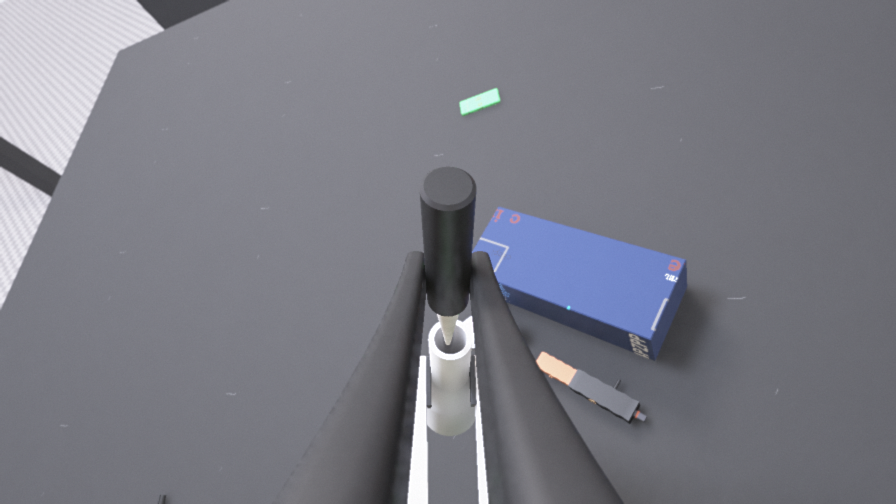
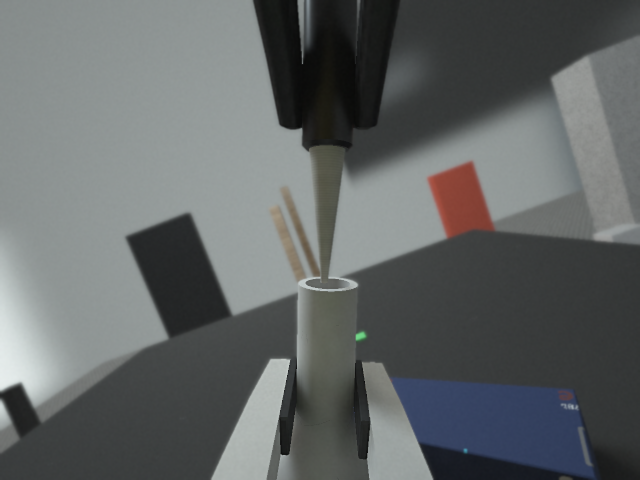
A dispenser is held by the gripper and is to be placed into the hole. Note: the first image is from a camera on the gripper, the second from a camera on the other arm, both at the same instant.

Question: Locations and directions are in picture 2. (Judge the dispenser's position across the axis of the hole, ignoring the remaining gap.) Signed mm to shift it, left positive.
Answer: -1.0 mm

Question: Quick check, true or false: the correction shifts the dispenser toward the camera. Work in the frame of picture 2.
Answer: False
